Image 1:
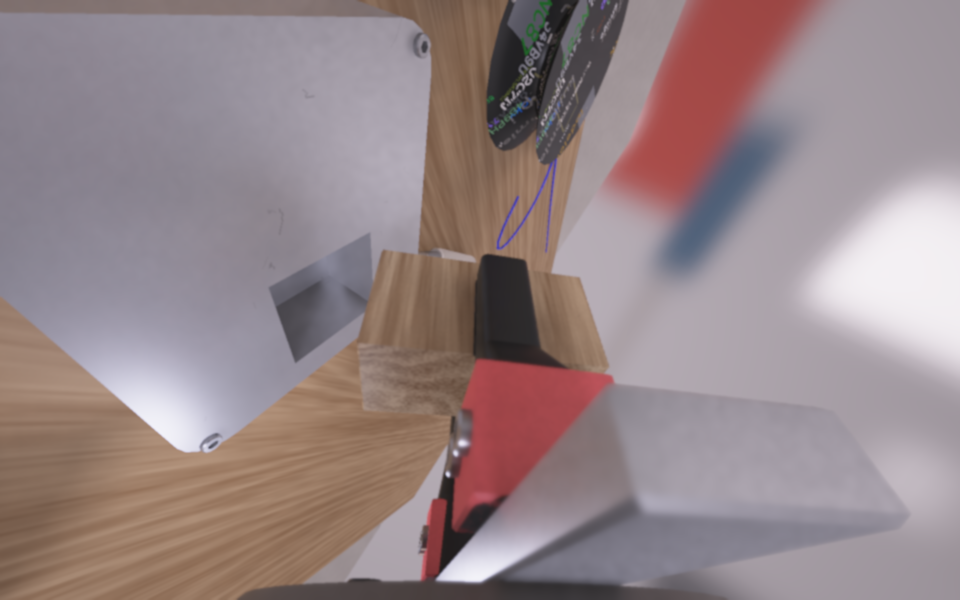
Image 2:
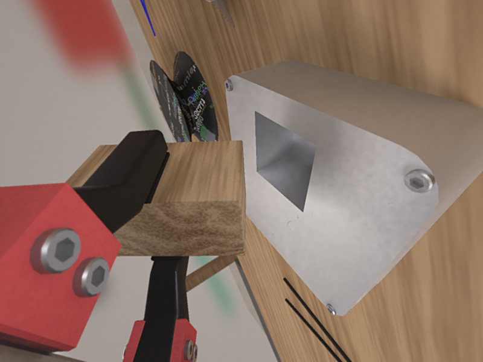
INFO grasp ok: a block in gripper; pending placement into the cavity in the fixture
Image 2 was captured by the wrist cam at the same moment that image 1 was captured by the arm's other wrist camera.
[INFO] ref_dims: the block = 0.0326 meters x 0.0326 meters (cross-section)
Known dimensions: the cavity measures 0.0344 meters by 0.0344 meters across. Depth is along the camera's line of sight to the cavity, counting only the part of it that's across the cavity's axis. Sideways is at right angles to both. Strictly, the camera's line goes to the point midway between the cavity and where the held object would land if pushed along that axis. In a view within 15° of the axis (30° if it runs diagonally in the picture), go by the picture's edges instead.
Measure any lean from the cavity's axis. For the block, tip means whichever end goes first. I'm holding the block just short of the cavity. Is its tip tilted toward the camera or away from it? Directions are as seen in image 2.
Toward the camera.

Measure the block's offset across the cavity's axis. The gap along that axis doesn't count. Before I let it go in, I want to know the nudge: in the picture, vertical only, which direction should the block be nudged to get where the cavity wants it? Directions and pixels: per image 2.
Up

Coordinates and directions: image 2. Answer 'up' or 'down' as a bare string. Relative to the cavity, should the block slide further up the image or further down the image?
up

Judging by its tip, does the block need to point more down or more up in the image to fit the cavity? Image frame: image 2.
up

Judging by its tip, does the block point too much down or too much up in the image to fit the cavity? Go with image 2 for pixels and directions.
down

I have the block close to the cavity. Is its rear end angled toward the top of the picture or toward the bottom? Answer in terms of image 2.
Top
